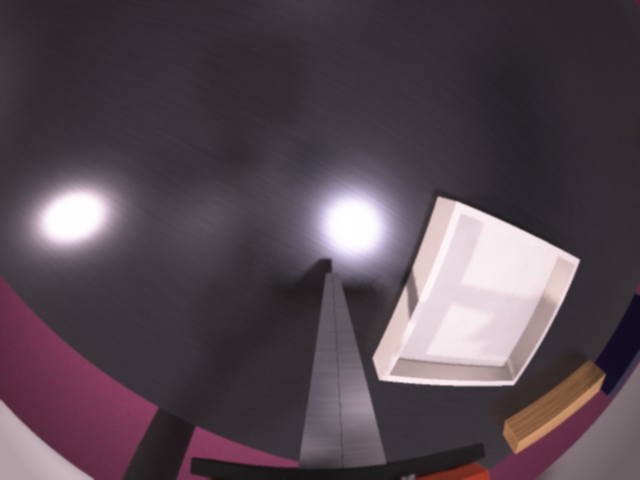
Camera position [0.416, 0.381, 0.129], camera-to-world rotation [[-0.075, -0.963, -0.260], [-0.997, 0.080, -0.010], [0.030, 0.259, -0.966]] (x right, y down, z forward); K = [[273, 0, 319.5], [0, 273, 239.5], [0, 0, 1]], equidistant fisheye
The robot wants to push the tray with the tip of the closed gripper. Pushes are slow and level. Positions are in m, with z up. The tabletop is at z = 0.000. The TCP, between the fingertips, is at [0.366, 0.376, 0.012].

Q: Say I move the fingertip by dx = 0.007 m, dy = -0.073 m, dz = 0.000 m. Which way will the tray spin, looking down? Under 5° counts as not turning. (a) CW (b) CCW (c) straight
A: a

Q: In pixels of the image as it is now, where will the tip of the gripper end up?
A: [471, 247]

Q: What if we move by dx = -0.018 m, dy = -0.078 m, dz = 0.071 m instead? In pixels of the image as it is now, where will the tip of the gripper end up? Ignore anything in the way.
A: [560, 367]

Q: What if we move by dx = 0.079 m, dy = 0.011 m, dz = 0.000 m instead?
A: [293, 102]

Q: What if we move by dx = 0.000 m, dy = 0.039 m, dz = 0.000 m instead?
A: [249, 281]
